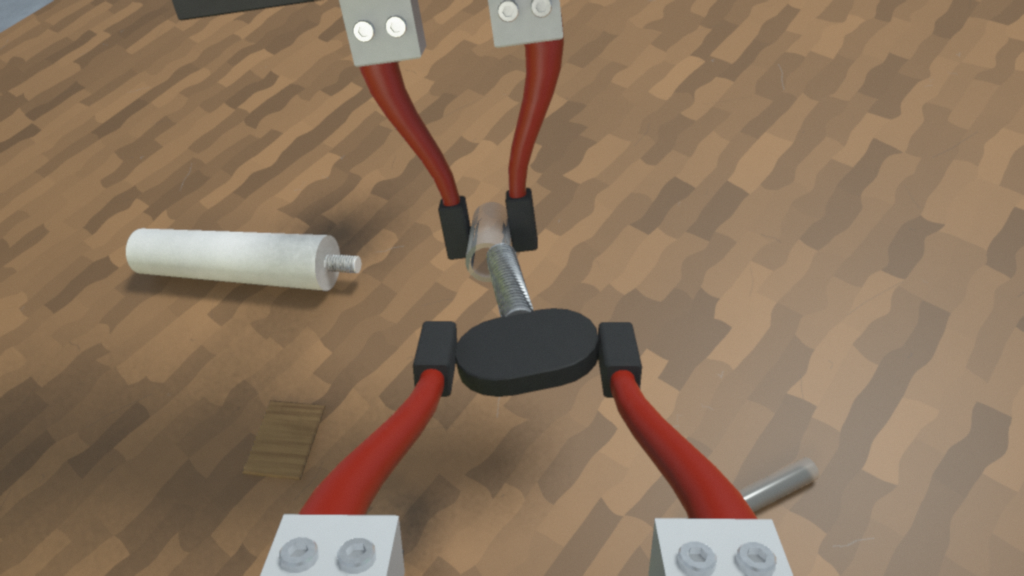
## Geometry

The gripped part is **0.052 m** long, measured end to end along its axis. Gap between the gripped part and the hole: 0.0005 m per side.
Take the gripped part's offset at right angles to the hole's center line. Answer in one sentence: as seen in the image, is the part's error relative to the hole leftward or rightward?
Its error is rightward.
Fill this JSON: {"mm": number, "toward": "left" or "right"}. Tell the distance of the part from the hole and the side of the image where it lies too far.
{"mm": 3.4, "toward": "right"}
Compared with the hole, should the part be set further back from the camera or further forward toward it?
Further back
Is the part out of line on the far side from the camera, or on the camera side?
On the camera side, 4.2 mm.
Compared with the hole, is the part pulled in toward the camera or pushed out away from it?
Pulled in
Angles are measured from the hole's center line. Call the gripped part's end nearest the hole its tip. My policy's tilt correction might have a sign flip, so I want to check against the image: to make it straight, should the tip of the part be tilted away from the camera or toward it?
The tip should be tilted away from the camera.
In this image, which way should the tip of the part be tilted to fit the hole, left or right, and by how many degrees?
Right, 10 degrees
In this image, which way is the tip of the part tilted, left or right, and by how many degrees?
Left, 10 degrees
